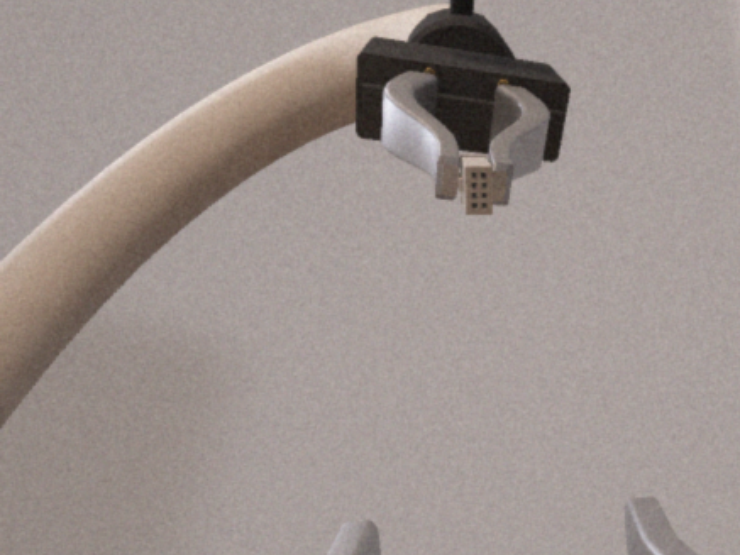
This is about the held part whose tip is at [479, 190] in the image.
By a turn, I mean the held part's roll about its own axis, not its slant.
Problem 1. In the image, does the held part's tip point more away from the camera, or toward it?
toward

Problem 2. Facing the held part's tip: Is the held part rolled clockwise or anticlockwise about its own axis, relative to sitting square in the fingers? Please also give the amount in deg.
anticlockwise, 7 degrees
